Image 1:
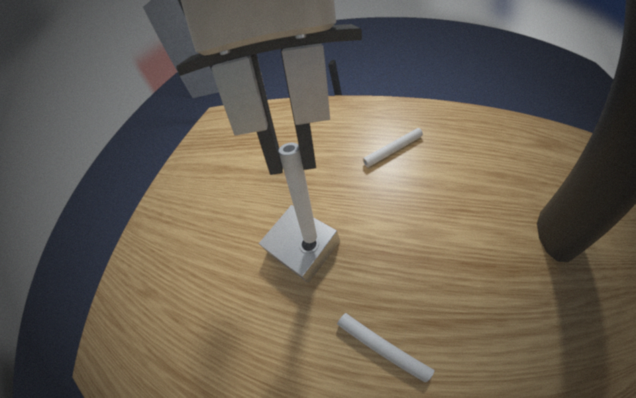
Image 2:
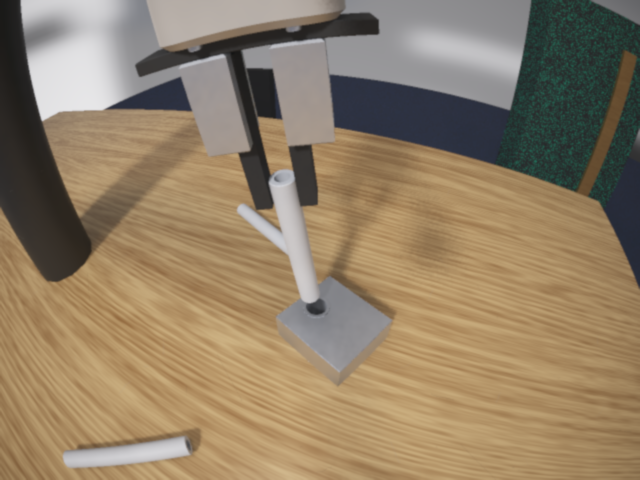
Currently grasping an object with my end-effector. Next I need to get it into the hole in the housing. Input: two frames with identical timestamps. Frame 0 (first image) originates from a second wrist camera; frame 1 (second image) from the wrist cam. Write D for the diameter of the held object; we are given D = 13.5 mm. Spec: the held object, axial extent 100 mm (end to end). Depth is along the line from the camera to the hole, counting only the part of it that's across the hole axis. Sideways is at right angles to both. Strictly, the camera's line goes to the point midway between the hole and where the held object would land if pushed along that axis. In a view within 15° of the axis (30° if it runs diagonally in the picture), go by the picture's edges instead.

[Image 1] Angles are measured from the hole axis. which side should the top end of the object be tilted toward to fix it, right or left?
left
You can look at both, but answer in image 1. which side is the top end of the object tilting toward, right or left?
right
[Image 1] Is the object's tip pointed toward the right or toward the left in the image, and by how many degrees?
Toward the left, 8.6°
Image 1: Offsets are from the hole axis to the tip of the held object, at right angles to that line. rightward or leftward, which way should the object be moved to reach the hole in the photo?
leftward
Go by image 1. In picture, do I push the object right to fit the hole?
No
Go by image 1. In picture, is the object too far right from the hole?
Yes
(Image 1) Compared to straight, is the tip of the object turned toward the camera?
Yes
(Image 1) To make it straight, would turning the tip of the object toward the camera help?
No
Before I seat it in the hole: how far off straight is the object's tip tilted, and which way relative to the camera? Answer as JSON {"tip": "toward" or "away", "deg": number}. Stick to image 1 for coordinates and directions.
{"tip": "toward", "deg": 3.1}
